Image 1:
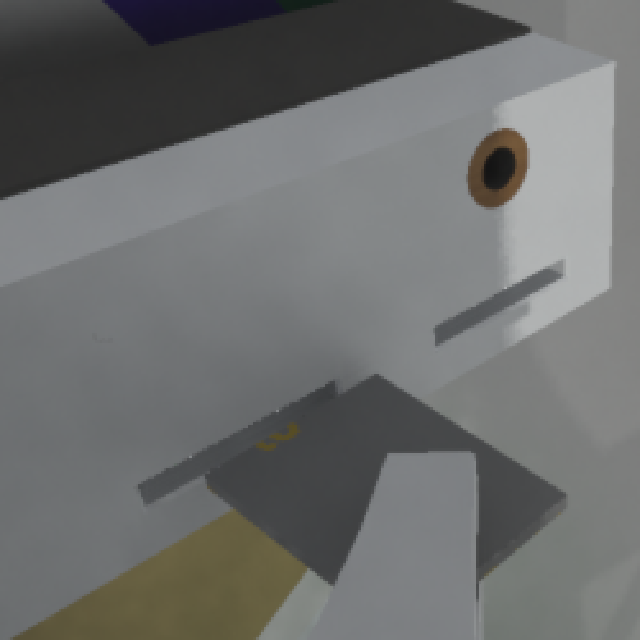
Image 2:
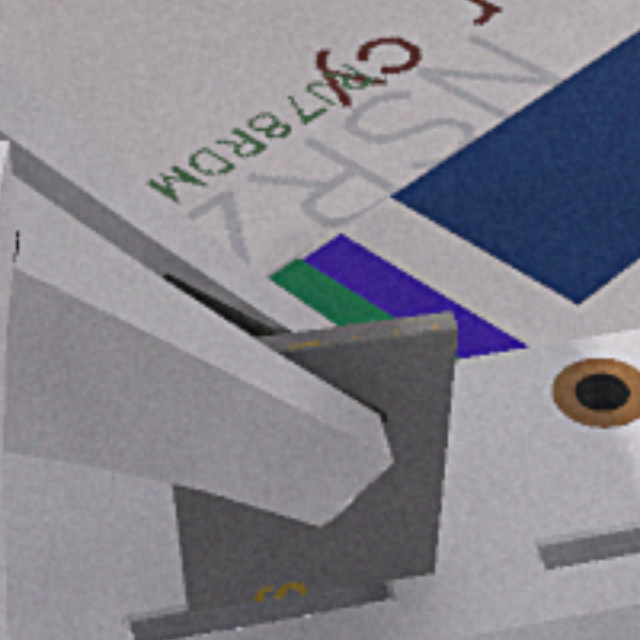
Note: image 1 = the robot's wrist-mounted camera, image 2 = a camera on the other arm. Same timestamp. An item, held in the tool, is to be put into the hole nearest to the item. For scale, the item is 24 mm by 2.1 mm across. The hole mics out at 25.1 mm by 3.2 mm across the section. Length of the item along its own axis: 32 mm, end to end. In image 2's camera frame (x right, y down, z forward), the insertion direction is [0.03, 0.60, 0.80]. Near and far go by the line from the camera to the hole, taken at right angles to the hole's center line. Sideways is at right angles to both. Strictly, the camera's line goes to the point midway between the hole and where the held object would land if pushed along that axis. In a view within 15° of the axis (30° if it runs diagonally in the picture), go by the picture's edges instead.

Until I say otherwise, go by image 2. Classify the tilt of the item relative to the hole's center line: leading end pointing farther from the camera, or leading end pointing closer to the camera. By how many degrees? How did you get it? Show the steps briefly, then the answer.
If it were straight, the item would be seen about 40° from end-on
It's seen about 38° from end-on
Its rear end leans 40 - 38 = 2° closer to the camera, so its leading end points farther from the camera
Answer: Farther, 2°
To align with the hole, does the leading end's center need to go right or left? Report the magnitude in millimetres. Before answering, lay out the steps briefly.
Leading end at [310, 585], hole at [259, 607]
Gap along the axis ≈ 1.8 mm
Pushed straight in, it lands at [311, 597]
Its miss has a component of 53.3 px right
Scale that way ≈ 10.36 px/mm
Offset = 53.3 / 10.36 = 5.1 mm
Answer: Left, 5.1 mm
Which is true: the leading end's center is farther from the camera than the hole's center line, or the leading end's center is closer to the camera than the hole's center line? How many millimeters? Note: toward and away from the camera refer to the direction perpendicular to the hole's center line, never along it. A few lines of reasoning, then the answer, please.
Image 2: leading end at [310, 585], hole at [259, 607]
Image 1: leading end at [296, 426], hole at [248, 441]
Let g be the gap along the axis, d the offset away from image 2's camera, and s the offset to the right in image 2
s ≈ 5.1 mm
In image 2 it looks 1.4 mm out along the axis: 0.64 g + 0.77 d - 0.02 s = 1.4
In image 1 it looks 2.9 mm out along the axis: 0.7 g - 0.6 d + 0.38 s = 2.9
Solving: g = 1.8 mm, d = 0.5 mm
Answer: Farther, 0.5 mm
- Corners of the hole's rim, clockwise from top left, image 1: [139, 487], [337, 381], [341, 401], [147, 508]
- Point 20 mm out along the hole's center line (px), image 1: [356, 525]
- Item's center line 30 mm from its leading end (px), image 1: [479, 555]
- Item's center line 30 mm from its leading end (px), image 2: [308, 356]
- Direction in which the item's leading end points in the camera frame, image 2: [-0.02, 0.57, 0.82]
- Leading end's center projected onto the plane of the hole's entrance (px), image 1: [287, 419]
